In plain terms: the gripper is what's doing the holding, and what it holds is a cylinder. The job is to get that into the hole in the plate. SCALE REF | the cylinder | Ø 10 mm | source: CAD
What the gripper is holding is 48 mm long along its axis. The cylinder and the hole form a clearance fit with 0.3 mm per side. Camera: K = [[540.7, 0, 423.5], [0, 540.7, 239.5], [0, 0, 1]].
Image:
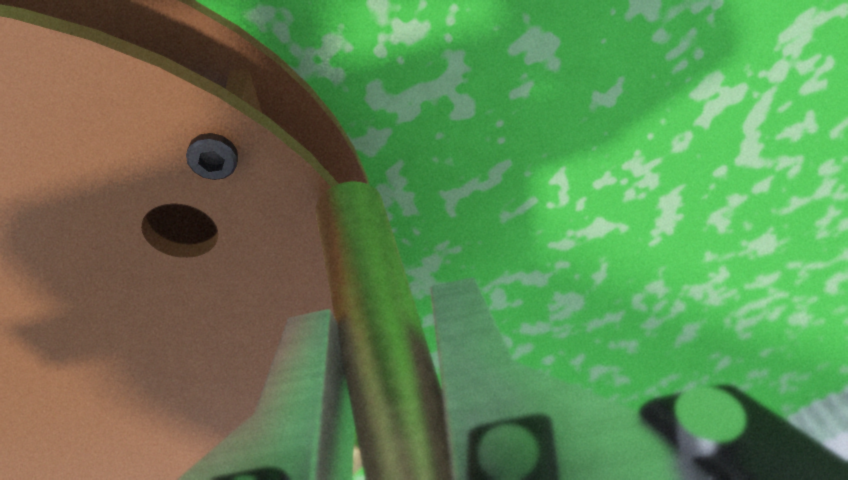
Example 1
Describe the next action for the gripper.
Tilt the cylinder's tail end 7 deg left and 3 deg towards the camera, pivoting on its tip. Move the cylinder 24 mm left and 10 mm away from the camera. Then guide it straight in.

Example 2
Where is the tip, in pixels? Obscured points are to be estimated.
(349, 205)

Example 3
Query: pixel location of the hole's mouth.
(180, 231)

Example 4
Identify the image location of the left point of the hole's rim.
(141, 228)

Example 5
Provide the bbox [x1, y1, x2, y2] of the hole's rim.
[141, 203, 218, 257]

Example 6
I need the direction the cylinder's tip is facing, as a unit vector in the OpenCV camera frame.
[-0.26, -0.71, 0.66]

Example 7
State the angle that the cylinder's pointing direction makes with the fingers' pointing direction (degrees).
14 deg

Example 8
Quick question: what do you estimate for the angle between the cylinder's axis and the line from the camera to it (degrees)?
43 deg

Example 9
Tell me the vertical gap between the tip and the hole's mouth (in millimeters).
2 mm

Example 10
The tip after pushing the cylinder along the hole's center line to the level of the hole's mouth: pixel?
(348, 197)

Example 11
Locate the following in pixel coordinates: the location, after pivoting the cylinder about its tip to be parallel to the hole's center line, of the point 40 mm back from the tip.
(370, 466)
